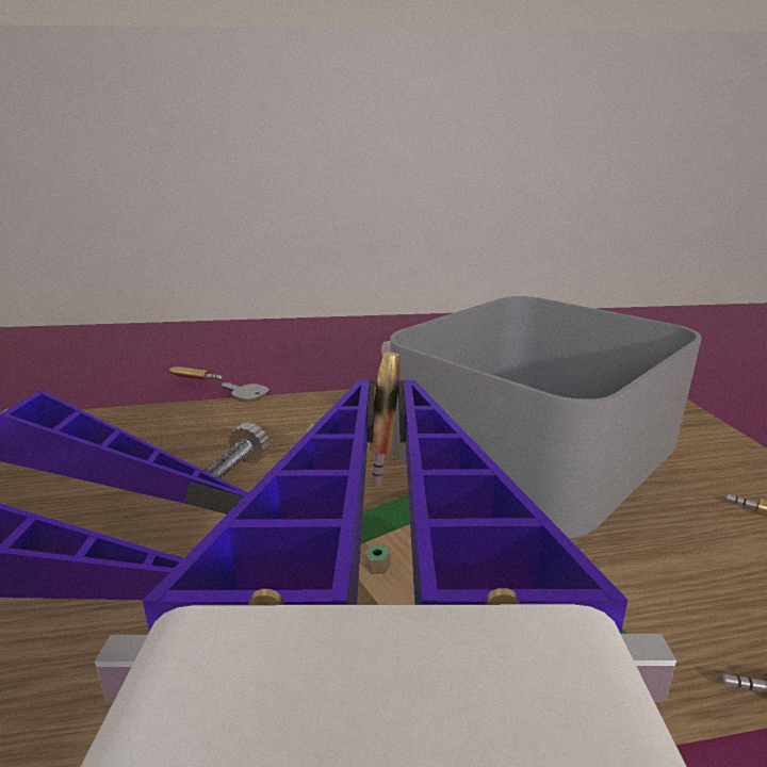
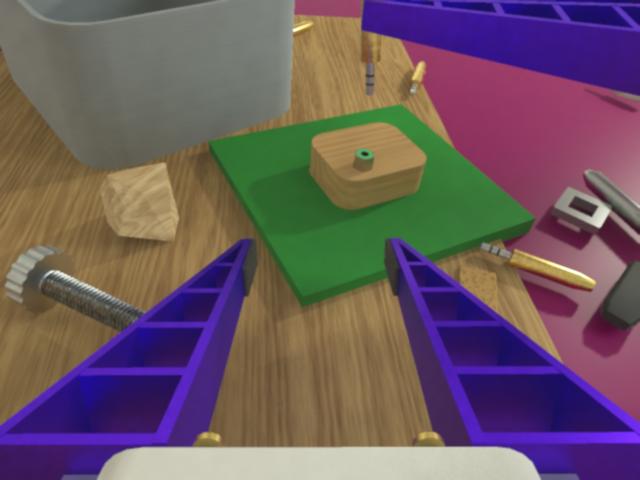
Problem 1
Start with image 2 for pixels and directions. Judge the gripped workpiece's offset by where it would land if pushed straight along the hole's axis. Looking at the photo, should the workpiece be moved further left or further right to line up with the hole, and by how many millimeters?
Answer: Further right, 2.1 mm
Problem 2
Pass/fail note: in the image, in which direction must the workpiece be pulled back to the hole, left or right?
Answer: Right
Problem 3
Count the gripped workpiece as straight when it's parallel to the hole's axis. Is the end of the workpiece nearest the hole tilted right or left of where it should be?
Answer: right
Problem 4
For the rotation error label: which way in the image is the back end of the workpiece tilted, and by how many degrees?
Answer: Left, 8°
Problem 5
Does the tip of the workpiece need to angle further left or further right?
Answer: Further left
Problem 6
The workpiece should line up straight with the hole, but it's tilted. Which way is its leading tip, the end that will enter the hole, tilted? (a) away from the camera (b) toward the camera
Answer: b
